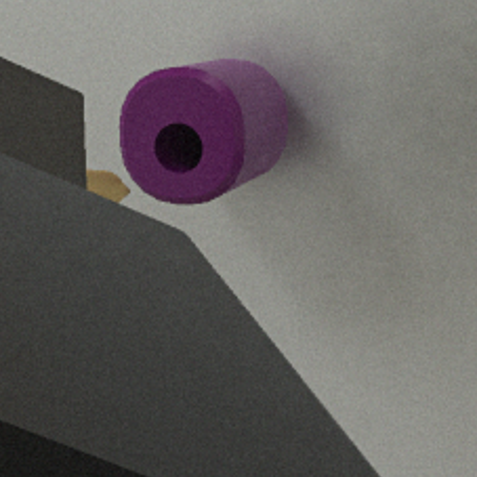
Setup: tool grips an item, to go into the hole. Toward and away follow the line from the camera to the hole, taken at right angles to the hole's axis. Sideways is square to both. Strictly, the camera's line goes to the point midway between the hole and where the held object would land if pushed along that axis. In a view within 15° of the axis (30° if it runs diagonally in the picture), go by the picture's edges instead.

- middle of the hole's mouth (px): (178, 148)
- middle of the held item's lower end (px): (128, 191)
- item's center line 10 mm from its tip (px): (102, 190)
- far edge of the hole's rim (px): (156, 156)
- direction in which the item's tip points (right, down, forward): [0.50, 0.06, 0.86]
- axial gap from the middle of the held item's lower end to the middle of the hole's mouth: 19 mm
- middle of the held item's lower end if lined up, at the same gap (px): (135, 163)
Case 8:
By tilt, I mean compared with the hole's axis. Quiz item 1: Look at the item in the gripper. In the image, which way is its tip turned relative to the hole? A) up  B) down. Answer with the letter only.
B
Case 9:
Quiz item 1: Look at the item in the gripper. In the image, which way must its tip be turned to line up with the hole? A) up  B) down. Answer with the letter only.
A
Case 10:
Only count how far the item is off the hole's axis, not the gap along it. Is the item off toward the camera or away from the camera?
away from the camera
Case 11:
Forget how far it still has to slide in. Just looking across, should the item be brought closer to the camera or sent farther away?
closer
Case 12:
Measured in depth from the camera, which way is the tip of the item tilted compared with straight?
Away from the camera
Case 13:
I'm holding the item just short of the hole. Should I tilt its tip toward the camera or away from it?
Toward the camera.
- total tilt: 10°
